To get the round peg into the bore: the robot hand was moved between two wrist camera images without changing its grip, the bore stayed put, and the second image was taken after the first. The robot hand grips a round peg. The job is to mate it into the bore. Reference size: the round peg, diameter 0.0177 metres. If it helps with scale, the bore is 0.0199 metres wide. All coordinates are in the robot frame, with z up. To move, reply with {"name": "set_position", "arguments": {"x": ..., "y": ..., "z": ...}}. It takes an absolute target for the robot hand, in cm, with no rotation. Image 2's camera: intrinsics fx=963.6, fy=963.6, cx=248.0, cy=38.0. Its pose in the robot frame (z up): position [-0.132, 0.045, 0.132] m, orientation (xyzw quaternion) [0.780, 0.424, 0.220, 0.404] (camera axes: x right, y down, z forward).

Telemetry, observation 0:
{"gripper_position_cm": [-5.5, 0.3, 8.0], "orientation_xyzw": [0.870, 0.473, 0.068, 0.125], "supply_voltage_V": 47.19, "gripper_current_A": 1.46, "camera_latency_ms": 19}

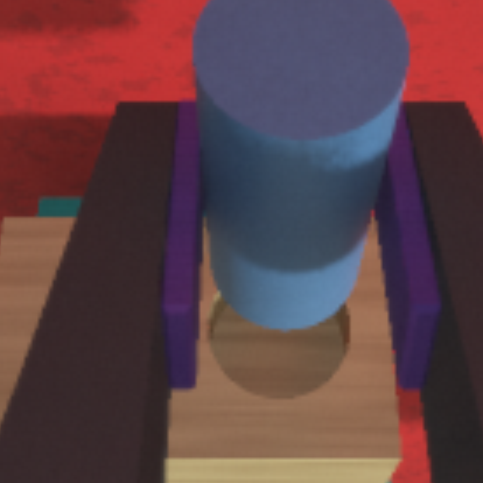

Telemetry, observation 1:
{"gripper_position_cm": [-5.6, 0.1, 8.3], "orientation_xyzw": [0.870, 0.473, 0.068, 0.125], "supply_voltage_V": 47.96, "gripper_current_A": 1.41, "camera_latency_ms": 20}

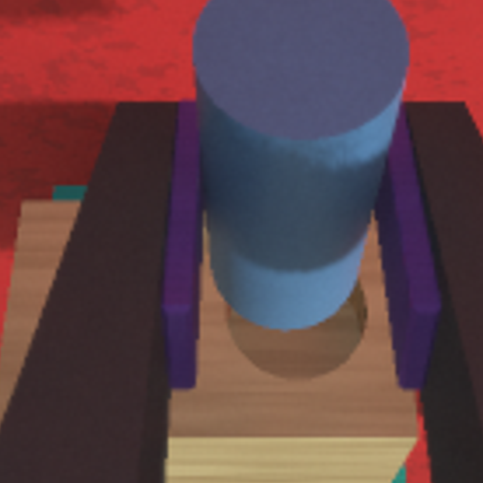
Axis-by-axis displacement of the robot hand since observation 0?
[-0.1, -0.2, 0.3]
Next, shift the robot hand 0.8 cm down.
{"name": "set_position", "arguments": {"x": -5.6, "y": 0.1, "z": 7.5}}
